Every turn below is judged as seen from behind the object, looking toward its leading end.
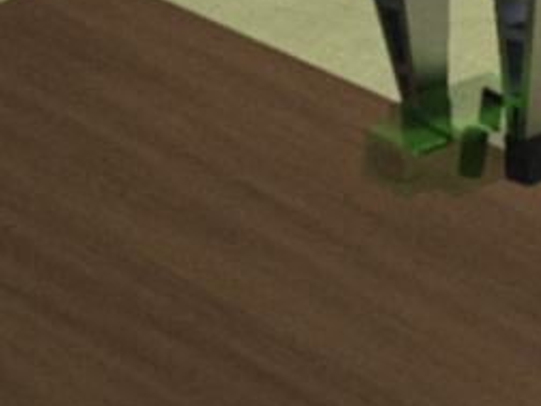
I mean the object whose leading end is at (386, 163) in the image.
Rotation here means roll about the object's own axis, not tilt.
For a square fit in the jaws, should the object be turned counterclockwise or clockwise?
Clockwise

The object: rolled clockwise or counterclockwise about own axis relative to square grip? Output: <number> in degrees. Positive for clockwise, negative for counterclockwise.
-10
